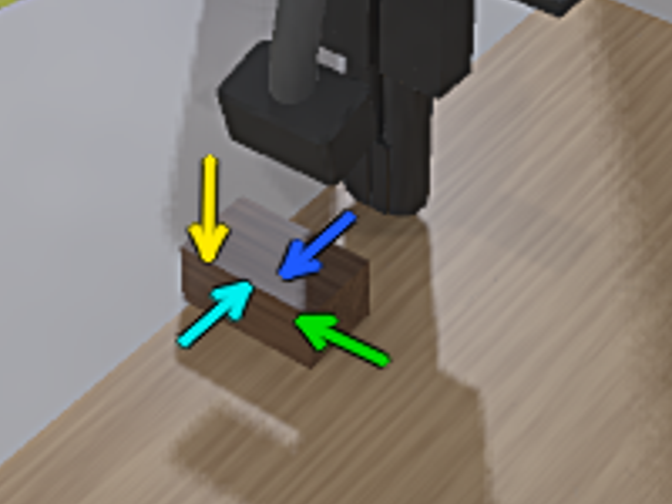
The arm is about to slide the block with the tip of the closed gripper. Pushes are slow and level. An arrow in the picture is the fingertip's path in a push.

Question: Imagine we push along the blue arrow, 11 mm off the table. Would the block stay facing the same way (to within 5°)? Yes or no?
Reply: Yes
